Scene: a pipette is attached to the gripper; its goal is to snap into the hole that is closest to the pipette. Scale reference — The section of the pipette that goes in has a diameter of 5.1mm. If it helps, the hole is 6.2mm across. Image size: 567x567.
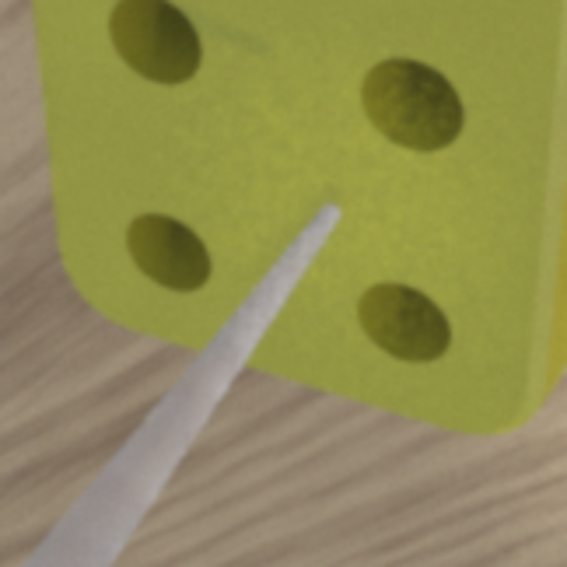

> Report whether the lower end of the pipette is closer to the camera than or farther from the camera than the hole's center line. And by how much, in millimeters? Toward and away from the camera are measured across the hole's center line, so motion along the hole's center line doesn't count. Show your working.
Tip at [331, 212], hole at [411, 105]
Gap along the axis ≈ 9.3 mm
Pushed straight in, it lands at [411, 105]
Its miss has a component of 0.1 px closer to the camera
Scale that way ≈ 13.81 px/mm
Offset = 0.1 / 13.81 = 0.0 mm
Answer: 0.0 mm
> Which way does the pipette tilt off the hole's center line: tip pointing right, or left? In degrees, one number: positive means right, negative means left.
0
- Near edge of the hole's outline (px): [437, 70]
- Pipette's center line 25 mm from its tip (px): [102, 520]
